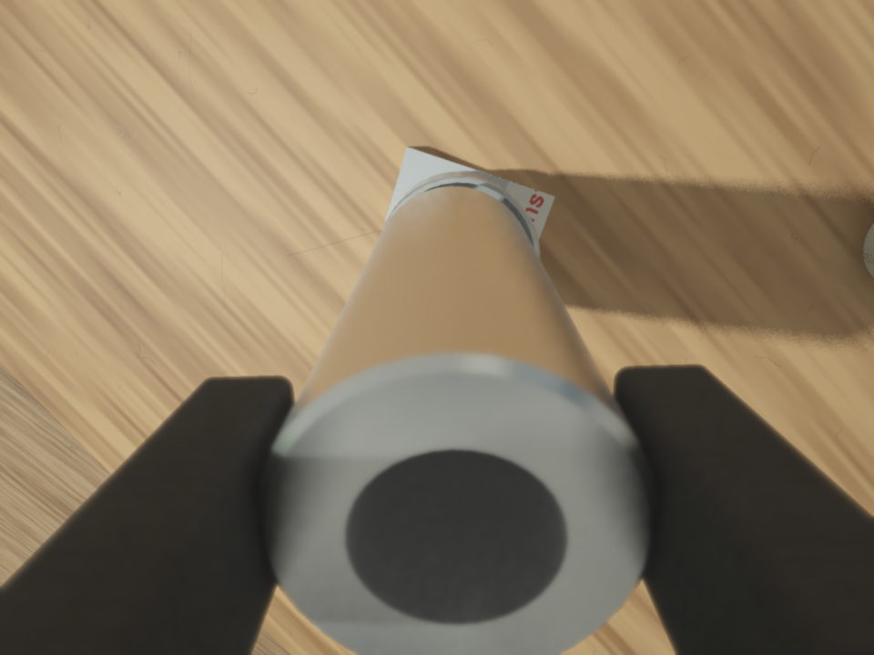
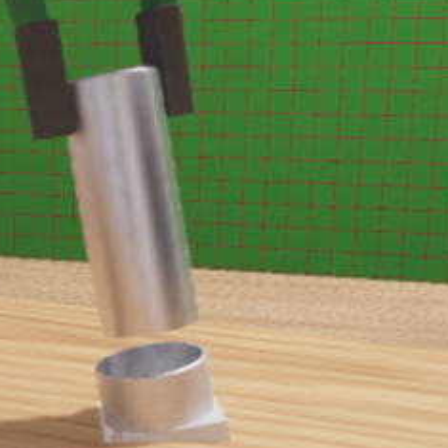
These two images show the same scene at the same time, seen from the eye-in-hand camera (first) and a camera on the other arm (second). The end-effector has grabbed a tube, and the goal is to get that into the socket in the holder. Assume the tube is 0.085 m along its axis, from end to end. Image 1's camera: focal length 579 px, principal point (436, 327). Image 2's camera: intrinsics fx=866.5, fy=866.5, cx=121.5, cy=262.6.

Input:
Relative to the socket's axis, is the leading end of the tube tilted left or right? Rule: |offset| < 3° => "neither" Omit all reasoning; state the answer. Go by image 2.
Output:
neither

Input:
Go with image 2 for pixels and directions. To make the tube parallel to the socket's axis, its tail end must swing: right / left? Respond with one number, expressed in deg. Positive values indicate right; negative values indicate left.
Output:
+0.9
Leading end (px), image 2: (150, 324)

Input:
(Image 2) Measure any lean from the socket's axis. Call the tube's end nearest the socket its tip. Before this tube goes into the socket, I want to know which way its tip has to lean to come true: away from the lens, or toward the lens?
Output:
Away from the lens
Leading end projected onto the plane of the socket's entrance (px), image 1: (452, 254)
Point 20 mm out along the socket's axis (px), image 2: (141, 303)
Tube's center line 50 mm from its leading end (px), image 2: (125, 181)

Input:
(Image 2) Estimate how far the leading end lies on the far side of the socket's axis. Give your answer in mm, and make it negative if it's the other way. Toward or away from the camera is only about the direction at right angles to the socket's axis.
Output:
-1

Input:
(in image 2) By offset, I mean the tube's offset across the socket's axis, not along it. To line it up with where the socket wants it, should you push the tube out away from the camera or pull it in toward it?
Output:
Push out

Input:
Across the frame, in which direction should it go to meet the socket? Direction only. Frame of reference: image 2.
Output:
left

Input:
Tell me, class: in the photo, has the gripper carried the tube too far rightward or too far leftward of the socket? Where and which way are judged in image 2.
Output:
It has carried it too far rightward.
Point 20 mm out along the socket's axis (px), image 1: (460, 279)
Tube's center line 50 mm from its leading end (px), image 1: (454, 362)
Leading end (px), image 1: (453, 264)
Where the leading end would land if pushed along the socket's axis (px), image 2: (156, 358)
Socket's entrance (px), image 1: (458, 260)
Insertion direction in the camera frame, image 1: [0.01, -0.31, 0.95]
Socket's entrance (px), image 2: (150, 358)

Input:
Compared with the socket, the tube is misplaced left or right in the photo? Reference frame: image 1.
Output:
Left

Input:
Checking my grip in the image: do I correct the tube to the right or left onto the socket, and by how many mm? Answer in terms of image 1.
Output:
Right, 2 mm
